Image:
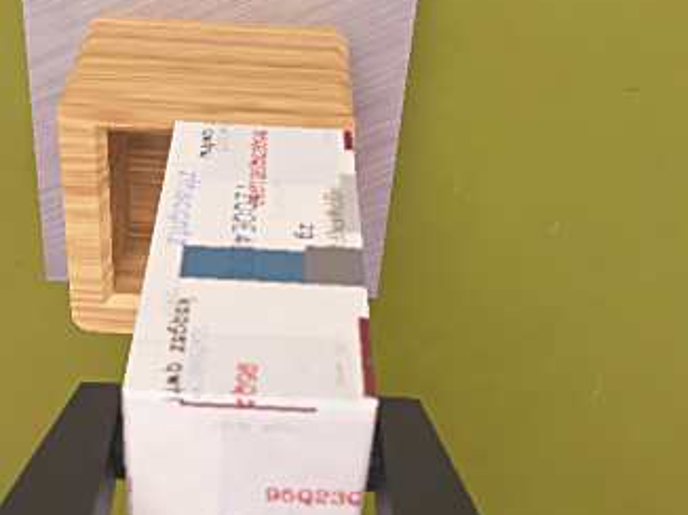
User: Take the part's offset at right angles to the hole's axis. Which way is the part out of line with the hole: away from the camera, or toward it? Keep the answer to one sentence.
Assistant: It is out of line toward the camera.
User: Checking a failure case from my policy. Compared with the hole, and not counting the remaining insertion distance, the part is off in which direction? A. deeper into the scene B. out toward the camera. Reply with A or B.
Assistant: B
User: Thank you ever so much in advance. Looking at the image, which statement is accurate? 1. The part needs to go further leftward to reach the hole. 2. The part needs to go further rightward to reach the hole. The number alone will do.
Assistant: 1
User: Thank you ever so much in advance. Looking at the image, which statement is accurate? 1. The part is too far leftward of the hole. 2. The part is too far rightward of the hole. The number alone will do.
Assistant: 2
